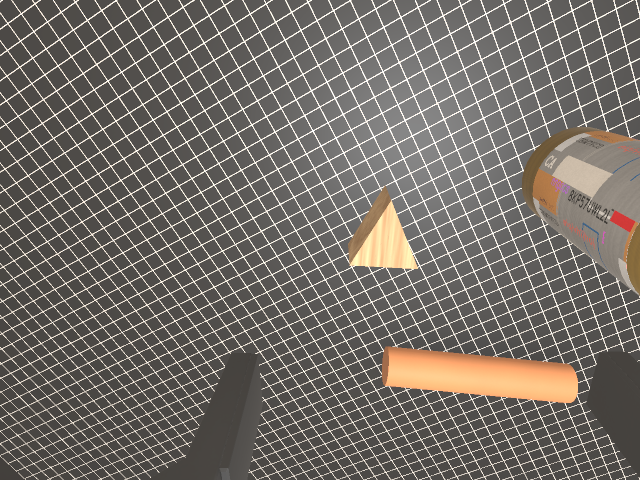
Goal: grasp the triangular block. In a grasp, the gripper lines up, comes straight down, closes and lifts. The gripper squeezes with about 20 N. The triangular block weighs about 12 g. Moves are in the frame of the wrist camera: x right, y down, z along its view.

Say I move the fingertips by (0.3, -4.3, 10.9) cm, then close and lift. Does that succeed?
Yes.

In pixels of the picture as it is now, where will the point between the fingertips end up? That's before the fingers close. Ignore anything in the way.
(380, 232)

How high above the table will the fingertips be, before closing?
2.3 cm

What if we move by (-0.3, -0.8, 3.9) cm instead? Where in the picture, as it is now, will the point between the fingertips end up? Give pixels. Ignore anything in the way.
(392, 324)
